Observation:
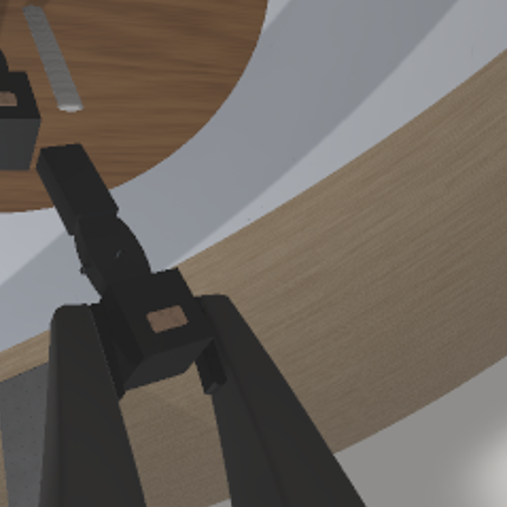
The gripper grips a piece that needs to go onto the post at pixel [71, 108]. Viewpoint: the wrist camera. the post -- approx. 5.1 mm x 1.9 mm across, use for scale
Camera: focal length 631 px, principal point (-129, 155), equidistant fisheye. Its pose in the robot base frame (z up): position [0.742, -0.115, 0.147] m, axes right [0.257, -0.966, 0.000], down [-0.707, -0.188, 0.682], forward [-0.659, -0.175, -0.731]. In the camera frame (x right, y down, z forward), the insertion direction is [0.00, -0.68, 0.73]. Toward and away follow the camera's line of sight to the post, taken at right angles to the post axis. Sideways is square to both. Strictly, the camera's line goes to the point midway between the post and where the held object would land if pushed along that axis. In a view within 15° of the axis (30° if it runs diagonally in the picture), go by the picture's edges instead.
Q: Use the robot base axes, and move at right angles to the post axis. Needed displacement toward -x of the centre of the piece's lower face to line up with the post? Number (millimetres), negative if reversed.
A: -11.2

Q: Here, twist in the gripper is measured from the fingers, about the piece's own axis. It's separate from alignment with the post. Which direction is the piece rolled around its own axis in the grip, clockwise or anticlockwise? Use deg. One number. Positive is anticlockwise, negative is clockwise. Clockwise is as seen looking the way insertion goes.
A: -1

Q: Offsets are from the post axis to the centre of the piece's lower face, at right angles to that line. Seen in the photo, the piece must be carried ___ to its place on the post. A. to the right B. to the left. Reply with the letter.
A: A

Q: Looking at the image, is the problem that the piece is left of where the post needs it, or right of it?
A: It's left of it.

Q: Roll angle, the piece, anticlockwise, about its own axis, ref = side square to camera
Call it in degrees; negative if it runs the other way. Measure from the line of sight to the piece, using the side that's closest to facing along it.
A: -33

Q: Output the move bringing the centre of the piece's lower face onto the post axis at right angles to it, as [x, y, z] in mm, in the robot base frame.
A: [11.2, 2.2, 0.0]

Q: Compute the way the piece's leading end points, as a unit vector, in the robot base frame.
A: [-0.04, 0.18, -0.98]

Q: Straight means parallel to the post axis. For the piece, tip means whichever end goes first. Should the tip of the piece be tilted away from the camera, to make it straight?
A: Yes

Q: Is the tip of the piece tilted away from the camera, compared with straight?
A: No

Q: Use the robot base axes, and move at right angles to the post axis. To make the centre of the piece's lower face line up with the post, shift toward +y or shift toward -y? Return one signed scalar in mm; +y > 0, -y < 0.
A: 2.2

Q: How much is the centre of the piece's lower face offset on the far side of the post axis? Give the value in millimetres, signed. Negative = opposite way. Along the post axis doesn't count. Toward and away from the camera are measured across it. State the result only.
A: 9.9

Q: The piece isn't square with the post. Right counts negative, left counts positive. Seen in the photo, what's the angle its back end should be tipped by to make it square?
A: 9°
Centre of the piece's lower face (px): (57, 155)
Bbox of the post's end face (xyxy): [59, 104, 83, 112]
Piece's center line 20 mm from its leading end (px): (97, 229)
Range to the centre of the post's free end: 12.4 cm
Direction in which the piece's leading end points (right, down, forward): [-0.18, -0.68, 0.71]
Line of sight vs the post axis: 42 degrees
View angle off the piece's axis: 51 degrees
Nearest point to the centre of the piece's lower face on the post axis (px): (72, 111)
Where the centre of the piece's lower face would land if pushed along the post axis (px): (56, 151)
